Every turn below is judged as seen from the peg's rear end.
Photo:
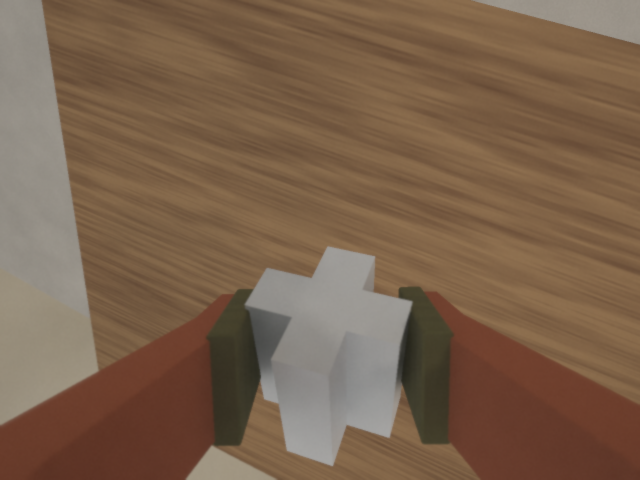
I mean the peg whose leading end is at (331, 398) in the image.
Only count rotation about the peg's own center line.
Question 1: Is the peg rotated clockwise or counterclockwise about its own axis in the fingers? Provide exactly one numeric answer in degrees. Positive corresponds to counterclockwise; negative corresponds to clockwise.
-19

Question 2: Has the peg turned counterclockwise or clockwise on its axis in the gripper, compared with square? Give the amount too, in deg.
clockwise, 19°
